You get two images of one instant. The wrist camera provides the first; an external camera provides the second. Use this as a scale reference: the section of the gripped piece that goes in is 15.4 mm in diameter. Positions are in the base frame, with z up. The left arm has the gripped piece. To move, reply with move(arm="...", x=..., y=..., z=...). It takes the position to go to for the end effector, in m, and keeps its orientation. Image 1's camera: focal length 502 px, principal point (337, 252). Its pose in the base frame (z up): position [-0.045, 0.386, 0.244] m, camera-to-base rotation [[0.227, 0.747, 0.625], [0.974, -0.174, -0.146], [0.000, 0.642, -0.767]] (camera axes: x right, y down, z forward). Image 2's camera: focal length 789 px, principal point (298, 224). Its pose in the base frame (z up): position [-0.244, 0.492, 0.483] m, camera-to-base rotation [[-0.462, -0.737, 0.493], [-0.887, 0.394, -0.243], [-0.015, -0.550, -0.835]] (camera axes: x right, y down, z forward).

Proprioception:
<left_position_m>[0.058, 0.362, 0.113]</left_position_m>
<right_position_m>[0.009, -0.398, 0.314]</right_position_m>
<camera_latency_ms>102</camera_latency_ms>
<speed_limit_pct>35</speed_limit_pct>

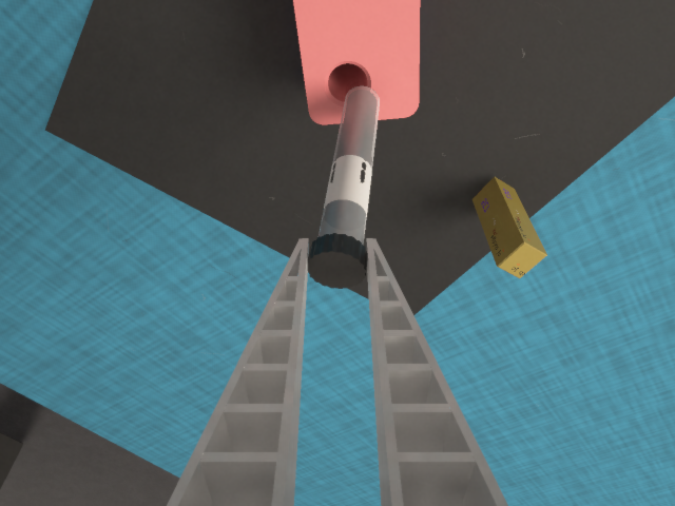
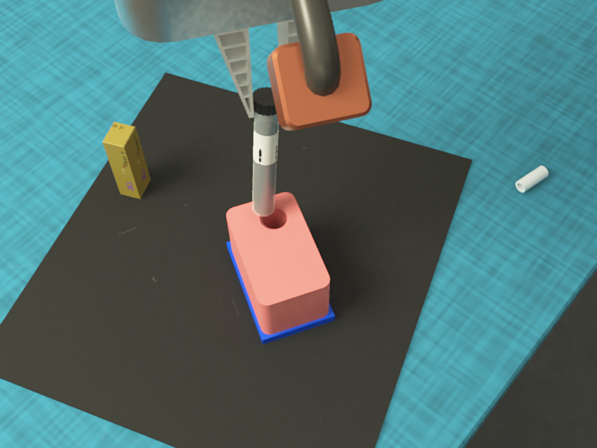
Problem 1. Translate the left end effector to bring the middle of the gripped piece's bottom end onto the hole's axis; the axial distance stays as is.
move(arm="left", x=0.051, y=0.357, z=0.113)

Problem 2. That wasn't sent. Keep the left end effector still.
move(arm="left", x=0.058, y=0.362, z=0.113)
